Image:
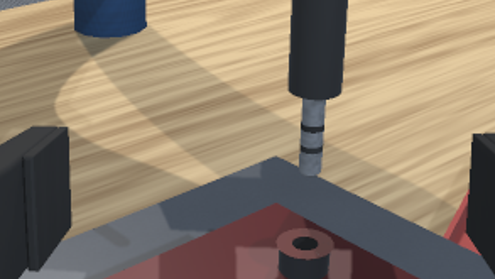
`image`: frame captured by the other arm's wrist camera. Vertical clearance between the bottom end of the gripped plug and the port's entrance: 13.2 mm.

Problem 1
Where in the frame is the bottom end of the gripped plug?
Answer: (309, 173)
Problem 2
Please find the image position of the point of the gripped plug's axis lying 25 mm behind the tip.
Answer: (318, 18)
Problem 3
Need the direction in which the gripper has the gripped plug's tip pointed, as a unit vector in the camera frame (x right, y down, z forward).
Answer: [-0.03, 0.91, 0.41]
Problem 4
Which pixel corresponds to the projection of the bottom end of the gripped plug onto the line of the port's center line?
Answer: (309, 171)
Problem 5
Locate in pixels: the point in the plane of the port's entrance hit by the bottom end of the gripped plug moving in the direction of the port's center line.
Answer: (305, 245)
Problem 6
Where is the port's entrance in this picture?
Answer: (305, 243)
